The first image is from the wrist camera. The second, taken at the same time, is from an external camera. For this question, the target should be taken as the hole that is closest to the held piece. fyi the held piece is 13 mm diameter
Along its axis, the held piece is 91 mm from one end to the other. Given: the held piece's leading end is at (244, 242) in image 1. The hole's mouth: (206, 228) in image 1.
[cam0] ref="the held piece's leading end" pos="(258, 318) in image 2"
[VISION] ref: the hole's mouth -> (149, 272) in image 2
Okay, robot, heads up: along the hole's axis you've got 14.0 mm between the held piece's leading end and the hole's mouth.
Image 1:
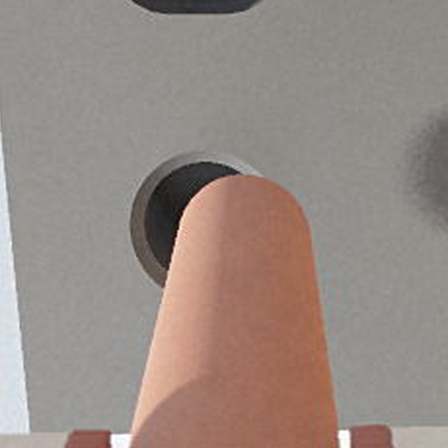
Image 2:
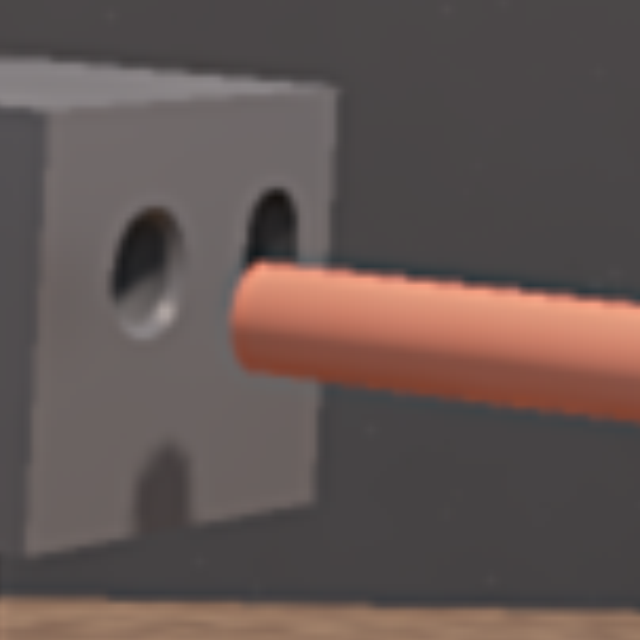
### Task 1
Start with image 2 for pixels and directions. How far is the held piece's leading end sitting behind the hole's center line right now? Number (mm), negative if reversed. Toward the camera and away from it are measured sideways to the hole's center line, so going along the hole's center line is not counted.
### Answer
2.7

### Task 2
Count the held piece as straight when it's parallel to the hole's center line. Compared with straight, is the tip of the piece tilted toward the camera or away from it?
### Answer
The tip is tilted 3° toward the camera.

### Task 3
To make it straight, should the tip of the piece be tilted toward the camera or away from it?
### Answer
The tip should be tilted 3° away from the camera.
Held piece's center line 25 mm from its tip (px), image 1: (241, 307)
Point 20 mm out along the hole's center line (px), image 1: (200, 282)
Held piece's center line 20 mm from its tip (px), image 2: (412, 337)
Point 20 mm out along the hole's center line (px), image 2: (295, 290)
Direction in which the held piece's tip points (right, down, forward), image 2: [-0.77, -0.11, 0.63]
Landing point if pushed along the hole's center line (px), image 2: (157, 306)
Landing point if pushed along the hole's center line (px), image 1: (245, 207)
